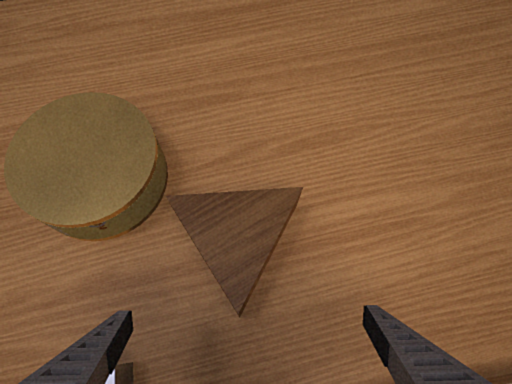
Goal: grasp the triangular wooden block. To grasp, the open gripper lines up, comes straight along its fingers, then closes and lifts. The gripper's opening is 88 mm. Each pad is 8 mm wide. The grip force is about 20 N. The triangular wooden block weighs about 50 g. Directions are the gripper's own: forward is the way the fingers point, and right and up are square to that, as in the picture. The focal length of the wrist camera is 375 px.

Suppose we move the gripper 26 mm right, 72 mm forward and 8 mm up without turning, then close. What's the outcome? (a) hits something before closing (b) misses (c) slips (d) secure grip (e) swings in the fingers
a
